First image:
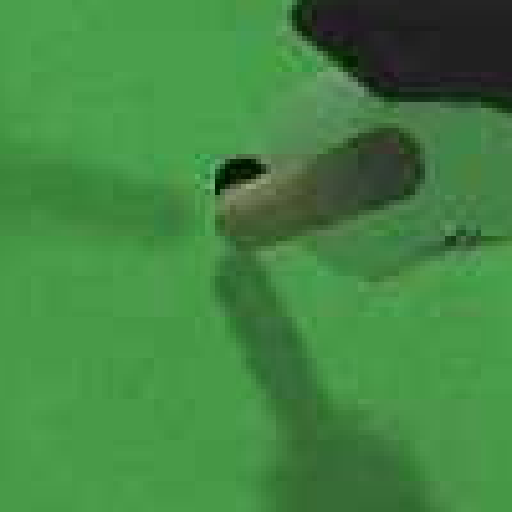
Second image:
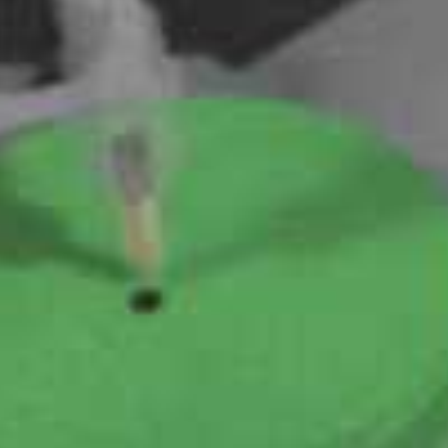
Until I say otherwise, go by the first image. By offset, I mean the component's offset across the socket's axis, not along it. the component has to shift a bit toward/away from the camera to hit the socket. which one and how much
away, 3.3 mm

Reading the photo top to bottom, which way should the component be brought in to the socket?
Toward the top

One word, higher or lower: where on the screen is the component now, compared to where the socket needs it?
lower

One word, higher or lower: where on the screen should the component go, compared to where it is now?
higher

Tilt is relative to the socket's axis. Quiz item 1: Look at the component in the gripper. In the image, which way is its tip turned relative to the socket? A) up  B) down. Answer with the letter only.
A

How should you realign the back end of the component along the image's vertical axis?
Tilt it up

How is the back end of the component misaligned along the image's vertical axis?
Tilted down
